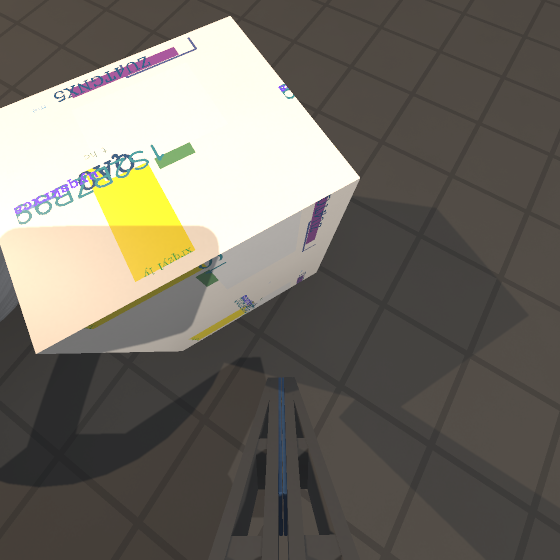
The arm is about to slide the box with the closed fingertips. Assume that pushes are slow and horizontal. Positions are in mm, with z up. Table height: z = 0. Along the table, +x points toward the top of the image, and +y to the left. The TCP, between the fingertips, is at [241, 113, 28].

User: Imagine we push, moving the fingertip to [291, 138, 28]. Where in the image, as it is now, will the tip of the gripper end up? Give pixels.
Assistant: [221, 266]

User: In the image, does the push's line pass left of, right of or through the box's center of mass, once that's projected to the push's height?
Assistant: Through it

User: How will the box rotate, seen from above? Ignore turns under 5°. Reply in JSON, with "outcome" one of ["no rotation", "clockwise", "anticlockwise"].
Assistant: {"outcome": "no rotation"}

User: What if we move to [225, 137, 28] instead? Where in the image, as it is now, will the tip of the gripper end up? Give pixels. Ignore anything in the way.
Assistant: [214, 441]

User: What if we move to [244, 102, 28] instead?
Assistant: [308, 383]

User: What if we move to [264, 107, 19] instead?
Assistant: [294, 330]

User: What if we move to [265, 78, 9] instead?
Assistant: [354, 330]

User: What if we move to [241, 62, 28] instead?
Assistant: [417, 393]
